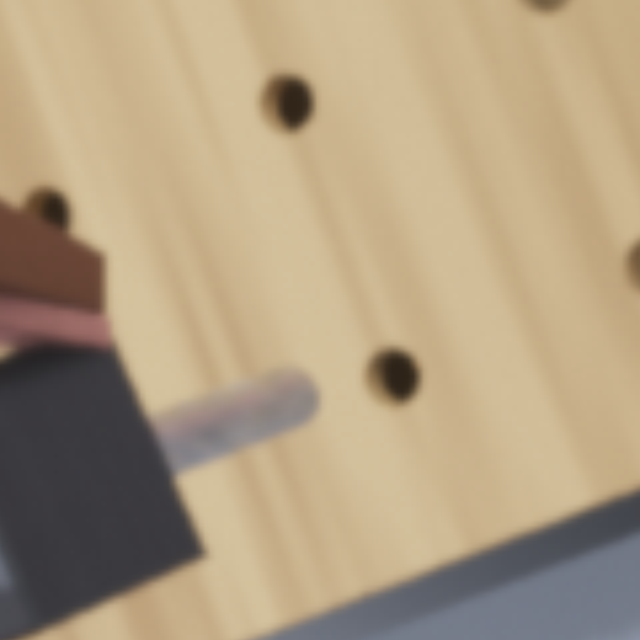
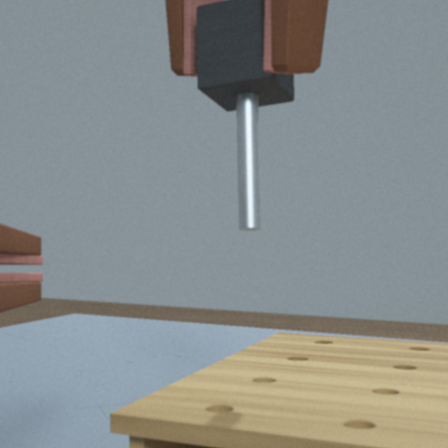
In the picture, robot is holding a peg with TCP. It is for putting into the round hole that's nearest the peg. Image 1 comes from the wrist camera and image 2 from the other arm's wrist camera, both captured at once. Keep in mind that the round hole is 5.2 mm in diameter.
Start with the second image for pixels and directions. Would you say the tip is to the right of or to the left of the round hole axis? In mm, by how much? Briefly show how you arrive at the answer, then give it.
Tip at (250, 229), round hole at (263, 379)
Gap along the axis ≈ 32.6 mm
Pushed straight in, it lands at (249, 383)
Its miss has a component of 14.2 px left
Scale that way ≈ 4.7 px/mm
Offset = 14.2 / 4.7 = 3.0 mm
Final answer: left, 3.0 mm
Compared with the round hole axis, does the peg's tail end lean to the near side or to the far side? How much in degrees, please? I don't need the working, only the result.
far side, 10 degrees
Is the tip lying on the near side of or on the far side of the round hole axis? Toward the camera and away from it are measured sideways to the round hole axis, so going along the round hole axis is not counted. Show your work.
The second image: tip at (250, 229), round hole at (263, 379)
The first image: tip at (292, 396), round hole at (392, 377)
Let g be the gap along the axis, d the offset away from the second image's camera, and s the offset to the right in the second image
s ≈ -3.0 mm
In the second image it looks 31.0 mm out along the axis: 0.98 g + 0.22 d = 31.0
In the first image it looks 7.6 mm out along the axis: 0.37 g + 0.78 d + 0.51 s = 7.6
Solving: g = 32.5 mm, d = -3.7 mm
Final answer: near side
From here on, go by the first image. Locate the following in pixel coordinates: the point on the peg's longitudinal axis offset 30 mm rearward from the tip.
(56, 485)
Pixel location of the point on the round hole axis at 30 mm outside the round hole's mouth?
(247, 396)
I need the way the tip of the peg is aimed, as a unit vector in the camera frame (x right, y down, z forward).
[0.40, -0.24, 0.88]
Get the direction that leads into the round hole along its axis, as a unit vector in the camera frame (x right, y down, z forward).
[0.29, -0.11, 0.95]
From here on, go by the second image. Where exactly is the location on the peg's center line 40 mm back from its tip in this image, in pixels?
(246, 43)
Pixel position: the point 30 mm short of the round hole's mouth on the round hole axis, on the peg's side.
(264, 241)
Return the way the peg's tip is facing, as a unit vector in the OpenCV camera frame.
[0.01, 0.99, -0.10]
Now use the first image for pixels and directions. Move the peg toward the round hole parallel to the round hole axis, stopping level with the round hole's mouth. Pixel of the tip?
(445, 374)
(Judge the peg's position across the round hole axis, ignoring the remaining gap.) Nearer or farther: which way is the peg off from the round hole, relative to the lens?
Nearer
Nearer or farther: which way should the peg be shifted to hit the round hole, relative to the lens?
Farther
